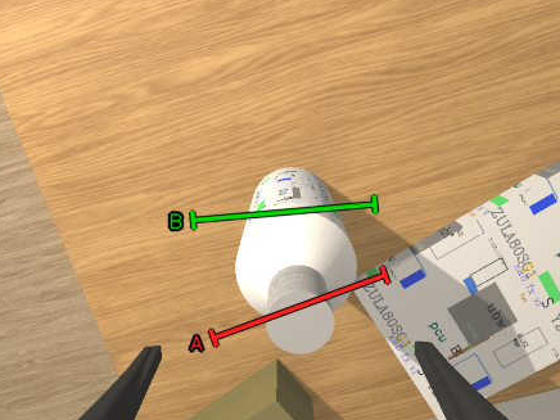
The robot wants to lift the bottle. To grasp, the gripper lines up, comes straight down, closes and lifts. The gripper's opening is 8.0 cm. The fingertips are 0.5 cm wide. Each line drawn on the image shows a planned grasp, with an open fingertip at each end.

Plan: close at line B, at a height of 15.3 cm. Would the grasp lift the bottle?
No
